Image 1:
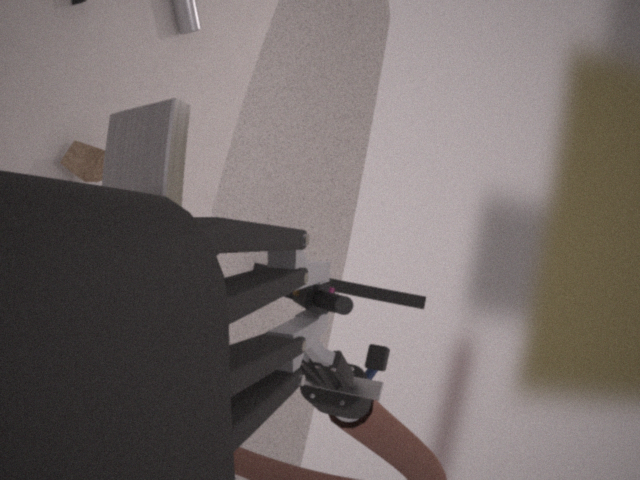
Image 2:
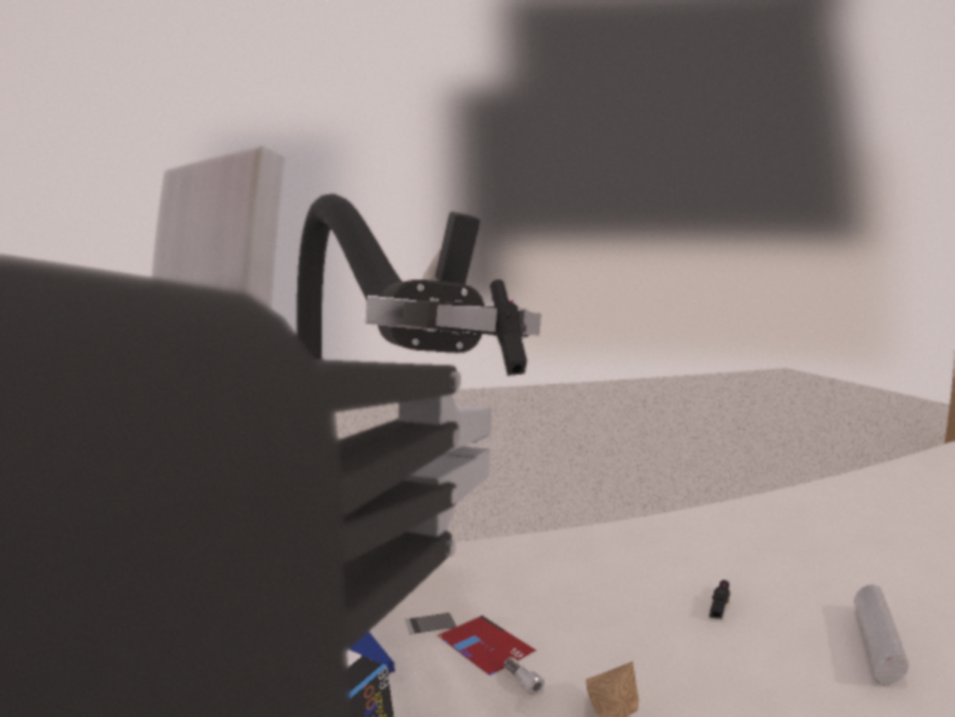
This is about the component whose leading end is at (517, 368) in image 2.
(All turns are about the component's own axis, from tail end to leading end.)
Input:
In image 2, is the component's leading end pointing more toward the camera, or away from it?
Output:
Toward
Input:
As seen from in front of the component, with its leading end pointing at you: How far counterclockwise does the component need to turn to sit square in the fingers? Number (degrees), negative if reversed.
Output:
-18
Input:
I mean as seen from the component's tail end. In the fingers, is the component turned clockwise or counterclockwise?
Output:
Clockwise
